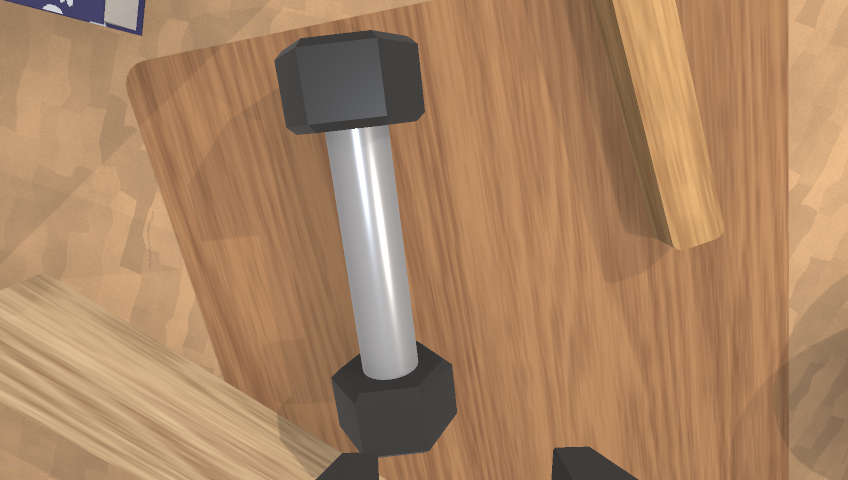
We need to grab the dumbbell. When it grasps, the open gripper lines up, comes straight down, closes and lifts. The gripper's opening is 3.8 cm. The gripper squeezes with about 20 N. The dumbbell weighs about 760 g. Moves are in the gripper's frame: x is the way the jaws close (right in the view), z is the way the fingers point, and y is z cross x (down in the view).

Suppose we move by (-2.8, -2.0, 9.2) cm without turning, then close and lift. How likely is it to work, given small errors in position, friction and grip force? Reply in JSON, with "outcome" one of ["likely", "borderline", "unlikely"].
{"outcome": "borderline"}
